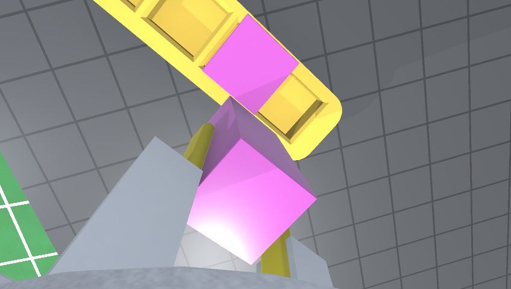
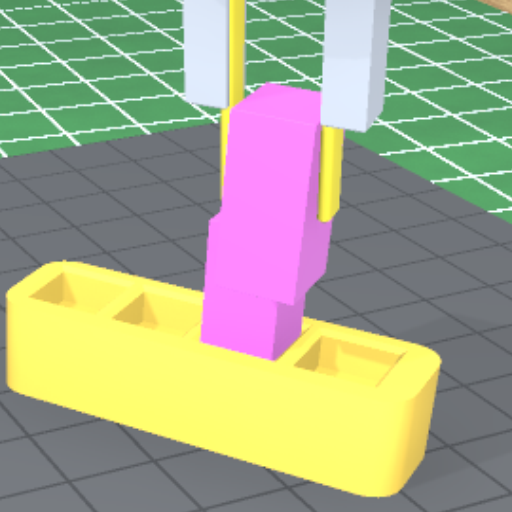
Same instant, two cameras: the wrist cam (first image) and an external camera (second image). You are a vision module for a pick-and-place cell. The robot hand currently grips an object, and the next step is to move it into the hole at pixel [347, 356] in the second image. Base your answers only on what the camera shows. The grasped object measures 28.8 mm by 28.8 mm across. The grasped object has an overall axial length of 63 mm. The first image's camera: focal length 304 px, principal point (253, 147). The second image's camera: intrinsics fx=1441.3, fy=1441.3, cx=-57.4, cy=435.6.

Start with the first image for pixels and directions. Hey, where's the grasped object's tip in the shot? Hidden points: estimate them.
(233, 138)

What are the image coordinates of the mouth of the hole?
(289, 106)

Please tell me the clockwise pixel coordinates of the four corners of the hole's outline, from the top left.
(288, 68), (324, 102), (290, 140), (253, 109)

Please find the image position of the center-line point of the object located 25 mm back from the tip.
(237, 157)

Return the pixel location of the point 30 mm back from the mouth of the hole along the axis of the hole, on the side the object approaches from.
(303, 115)

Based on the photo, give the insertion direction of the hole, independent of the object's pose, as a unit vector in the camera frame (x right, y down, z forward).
[-0.12, -0.30, 0.95]

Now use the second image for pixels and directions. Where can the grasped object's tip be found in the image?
(269, 279)

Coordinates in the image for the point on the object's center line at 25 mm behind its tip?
(277, 212)

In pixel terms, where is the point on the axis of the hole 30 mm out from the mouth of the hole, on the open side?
(357, 282)

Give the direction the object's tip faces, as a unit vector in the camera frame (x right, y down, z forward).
[0.02, 0.84, 0.55]

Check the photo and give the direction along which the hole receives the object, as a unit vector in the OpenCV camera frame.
[0.02, 0.86, 0.52]

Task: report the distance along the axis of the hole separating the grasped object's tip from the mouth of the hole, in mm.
38.0 mm

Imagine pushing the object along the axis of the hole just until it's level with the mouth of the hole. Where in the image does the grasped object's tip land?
(260, 375)

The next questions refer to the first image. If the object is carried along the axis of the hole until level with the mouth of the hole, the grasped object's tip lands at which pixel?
(230, 121)

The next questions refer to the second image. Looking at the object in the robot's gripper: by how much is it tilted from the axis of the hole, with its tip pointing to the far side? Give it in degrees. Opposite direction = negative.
+2

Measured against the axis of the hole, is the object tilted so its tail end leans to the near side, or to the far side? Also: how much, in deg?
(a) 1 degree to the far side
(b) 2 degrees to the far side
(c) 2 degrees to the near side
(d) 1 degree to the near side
c

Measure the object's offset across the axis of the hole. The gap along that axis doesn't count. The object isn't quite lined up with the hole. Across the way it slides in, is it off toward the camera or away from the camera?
toward

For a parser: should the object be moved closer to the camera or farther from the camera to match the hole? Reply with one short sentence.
It should be moved farther from the camera.
